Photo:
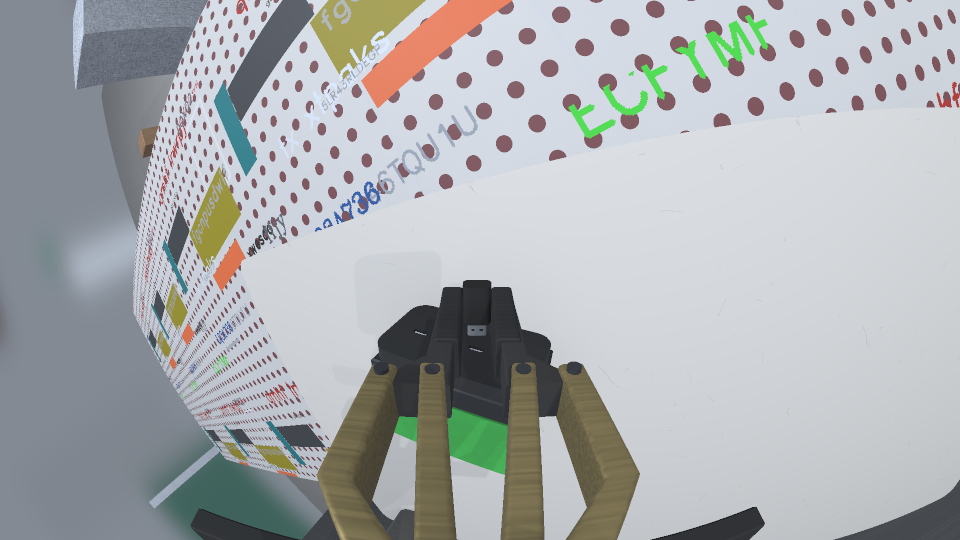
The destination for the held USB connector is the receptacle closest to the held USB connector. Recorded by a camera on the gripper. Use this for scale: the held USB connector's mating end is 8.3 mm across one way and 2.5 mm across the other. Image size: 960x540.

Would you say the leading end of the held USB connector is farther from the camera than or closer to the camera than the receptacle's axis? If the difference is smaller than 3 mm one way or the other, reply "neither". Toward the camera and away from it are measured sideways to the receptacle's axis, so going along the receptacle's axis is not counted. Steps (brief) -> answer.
Tip at [477, 334], receptacle at [476, 348]
Gap along the axis ≈ 16.0 mm
Pushed straight in, it lands at [475, 362]
Its miss has a component of 13.5 px closer to the camera
Scale that way ≈ 1.3 px/mm
Offset = 13.5 / 1.3 = 10.4 mm
Final answer: Closer
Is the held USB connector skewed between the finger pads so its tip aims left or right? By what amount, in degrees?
0°
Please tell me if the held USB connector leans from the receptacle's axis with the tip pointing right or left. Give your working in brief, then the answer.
Tip at [477, 334]
20 mm back along its center line: [477, 294]
If it were straight, that would be at [479, 294]
The difference has a component of 1.9 px left
At about 2.42 px/mm, that's 1.9 / 2.42 = 0.8 mm
Its tail end leans asin(0.8 / 20) = 2° that way, so its tip points right
Final answer: Right
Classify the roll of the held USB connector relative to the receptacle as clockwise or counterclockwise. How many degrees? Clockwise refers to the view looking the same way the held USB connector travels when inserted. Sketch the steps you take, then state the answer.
Across its tip, its midline runs from [467, 334] to [486, 334]
Matched to the receptacle, that would run from [468, 332] to [485, 336]
So it's rolled about 23° counterclockwise
Final answer: Counterclockwise, 23°
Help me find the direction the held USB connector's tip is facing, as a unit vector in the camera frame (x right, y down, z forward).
[0.00, 0.91, 0.41]
